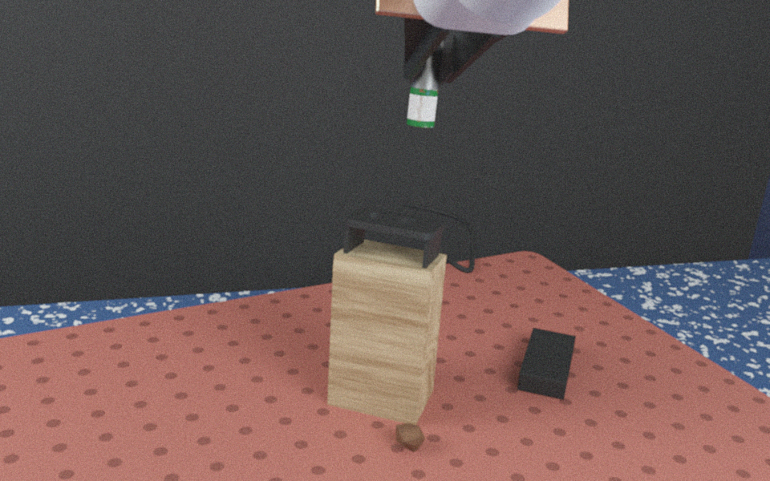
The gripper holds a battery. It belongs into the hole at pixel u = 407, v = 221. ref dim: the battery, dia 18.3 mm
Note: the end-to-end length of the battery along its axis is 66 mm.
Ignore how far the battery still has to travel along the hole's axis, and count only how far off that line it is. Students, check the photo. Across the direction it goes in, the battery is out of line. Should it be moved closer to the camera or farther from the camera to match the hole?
Farther
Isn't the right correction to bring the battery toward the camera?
No
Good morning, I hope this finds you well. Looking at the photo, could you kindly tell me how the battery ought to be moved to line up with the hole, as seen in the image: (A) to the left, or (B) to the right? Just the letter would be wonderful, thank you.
A
